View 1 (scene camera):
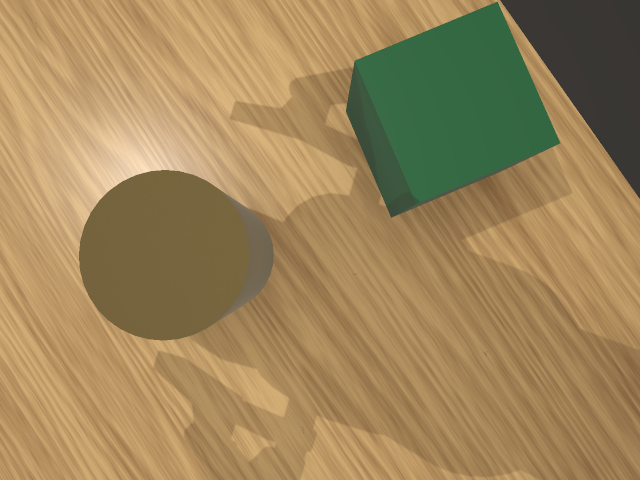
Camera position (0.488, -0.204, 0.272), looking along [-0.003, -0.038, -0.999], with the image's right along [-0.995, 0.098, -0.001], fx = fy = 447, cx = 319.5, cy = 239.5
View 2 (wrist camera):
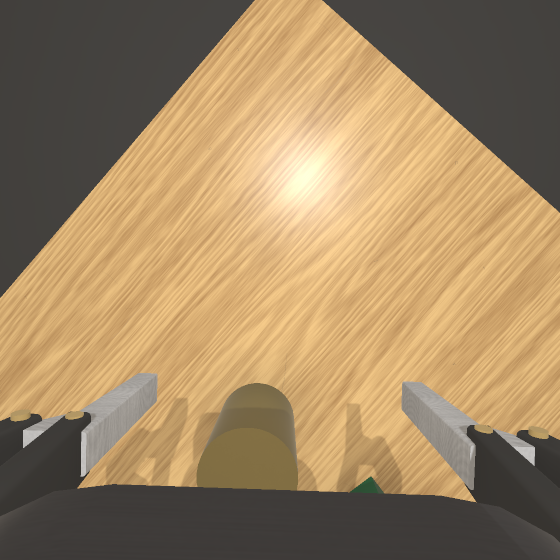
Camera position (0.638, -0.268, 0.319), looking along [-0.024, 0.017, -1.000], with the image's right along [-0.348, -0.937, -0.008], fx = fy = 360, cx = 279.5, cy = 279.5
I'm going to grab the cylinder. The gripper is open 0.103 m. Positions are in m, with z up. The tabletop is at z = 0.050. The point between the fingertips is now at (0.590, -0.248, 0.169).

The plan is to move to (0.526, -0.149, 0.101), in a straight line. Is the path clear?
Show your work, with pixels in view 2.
Path of the gripper's tip: (279, 391) to (165, 507)
Height above the table: 0.119 m to 0.051 m
After 0.086 m, a finger hits the cylinder at (292, 487).
Answer: No

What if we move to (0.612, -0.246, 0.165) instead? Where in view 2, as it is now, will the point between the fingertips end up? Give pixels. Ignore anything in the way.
(255, 342)

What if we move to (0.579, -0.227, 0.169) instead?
(240, 433)
